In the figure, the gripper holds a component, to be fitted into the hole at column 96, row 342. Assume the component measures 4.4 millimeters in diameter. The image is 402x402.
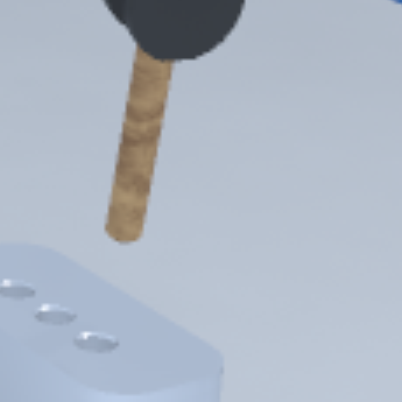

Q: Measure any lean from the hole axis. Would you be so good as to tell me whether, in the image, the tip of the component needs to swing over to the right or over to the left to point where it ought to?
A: It needs to swing 4.6° over to the right.
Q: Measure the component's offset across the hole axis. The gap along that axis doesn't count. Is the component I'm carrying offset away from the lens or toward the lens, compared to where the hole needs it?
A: It's offset away from the lens.
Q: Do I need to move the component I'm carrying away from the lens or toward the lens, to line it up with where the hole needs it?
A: I need to move it toward the lens.
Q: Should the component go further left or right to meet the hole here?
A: left
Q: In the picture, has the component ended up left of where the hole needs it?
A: No
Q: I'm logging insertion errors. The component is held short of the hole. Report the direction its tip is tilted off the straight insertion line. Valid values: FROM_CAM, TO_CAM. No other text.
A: FROM_CAM
